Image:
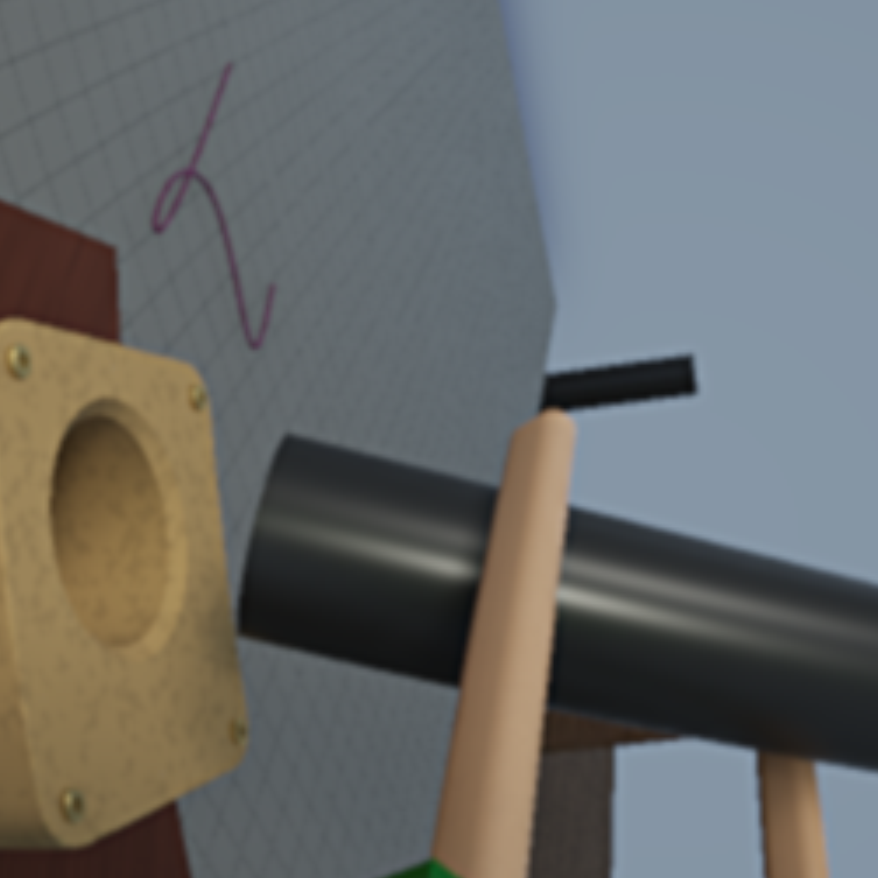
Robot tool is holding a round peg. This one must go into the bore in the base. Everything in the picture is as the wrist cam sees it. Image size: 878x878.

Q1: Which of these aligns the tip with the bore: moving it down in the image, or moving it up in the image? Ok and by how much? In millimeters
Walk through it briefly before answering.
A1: Tip at x=262, y=534, bore at x=124, y=528
Gap along the axis ≈ 17.5 mm
Pushed straight in, it lands at x=153, y=549
Its miss has a component of 24.7 px down in the image
Scale that way ≈ 7.29 px/mm
Offset = 24.7 / 7.29 = 3.4 mm
=> Up, 3.4 mm

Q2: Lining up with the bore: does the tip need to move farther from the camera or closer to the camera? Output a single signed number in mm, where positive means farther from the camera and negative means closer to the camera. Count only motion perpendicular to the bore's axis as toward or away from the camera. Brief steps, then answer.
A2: Tip at x=262, y=534, bore at x=124, y=528
Gap along the axis ≈ 17.5 mm
Pushed straight in, it lands at x=153, y=549
Its miss has a component of 26.2 px farther from the camera
Scale that way ≈ 3.58 px/mm
Offset = 26.2 / 3.58 = 7.3 mm
=> -7.3

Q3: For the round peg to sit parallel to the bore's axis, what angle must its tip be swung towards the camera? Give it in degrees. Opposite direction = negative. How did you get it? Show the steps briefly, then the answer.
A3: If it were straight, the round peg would be seen about 66° from end-on
It's seen about 84° from end-on
Its rear end leans 84 - 66 = 18° farther from the camera, so its tip points closer to the camera
=> -18

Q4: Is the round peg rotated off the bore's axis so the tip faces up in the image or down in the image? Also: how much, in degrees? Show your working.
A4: Tip at x=262, y=534
50 mm back along its center line: x=612, y=619
If it were straight, that would be at x=626, y=487
The difference has a component of 137.5 px down in the image
At about 7.49 px/mm, that's 137.5 / 7.49 = 18.4 mm
Its rear end leans asin(18.4 / 50) = 22° that way, so its tip points up in the image
=> Up, 22°

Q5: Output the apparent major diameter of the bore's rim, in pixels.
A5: 235 px

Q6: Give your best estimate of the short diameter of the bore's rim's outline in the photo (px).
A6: 118 px

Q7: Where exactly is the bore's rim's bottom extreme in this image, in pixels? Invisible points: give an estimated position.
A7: x=141, y=645

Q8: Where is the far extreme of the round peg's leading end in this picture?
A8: x=275, y=521

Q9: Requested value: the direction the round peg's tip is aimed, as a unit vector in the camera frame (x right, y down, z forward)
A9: [-0.94, -0.24, -0.25]
